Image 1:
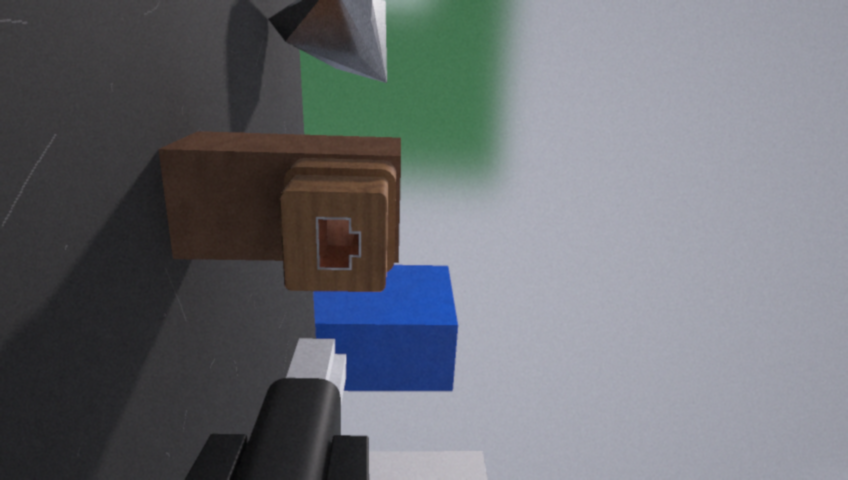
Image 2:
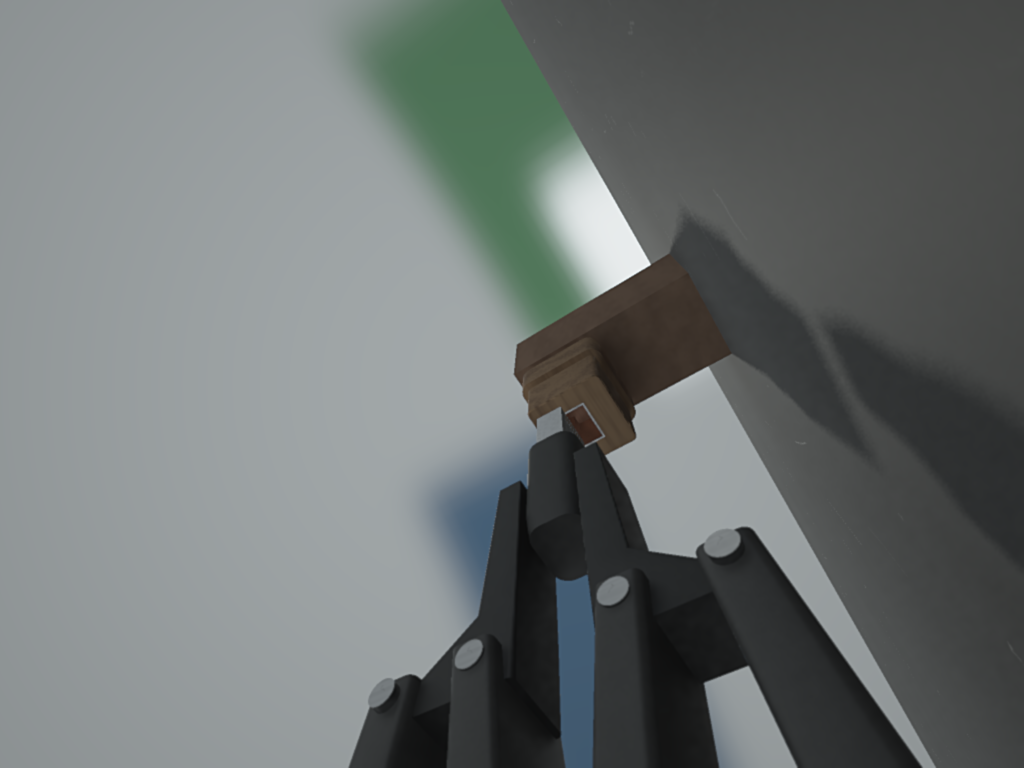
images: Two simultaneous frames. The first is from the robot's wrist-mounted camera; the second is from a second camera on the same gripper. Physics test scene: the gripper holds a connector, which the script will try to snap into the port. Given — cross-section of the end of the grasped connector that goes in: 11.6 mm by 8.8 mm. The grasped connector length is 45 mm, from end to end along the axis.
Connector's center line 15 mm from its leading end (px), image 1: (305, 413)
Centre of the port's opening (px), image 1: (334, 244)
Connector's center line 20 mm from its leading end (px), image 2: (563, 474)
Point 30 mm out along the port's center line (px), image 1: (315, 302)
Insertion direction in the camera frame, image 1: [-0.05, -0.35, 0.94]
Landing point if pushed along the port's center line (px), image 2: (557, 386)
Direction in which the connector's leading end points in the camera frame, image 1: [-0.05, -0.35, 0.94]

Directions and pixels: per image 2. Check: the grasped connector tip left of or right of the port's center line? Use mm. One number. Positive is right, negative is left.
-5.9
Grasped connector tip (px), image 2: (560, 430)
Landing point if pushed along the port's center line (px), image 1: (333, 301)
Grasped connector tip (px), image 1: (317, 364)
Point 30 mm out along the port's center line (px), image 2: (590, 481)

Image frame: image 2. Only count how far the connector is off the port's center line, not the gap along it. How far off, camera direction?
13.6 mm too close to the camera.
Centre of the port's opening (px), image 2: (582, 426)
